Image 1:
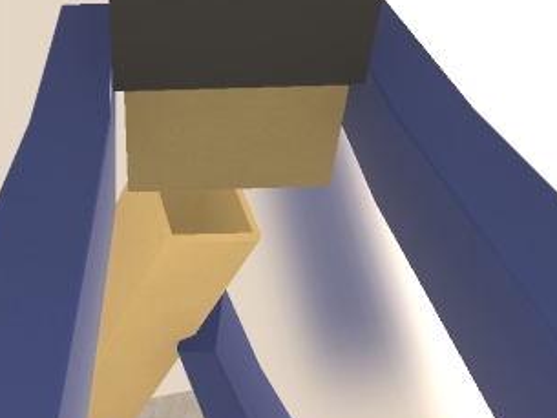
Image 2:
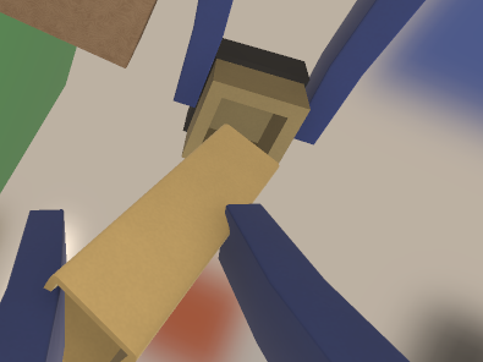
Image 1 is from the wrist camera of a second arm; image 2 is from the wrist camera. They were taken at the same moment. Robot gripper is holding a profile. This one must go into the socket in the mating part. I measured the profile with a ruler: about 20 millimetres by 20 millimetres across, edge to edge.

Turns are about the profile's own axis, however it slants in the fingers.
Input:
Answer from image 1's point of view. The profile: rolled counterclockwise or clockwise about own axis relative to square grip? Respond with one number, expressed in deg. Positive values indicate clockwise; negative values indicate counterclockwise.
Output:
-29
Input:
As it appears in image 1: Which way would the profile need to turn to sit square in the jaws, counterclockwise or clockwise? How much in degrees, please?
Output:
Clockwise, 29 degrees
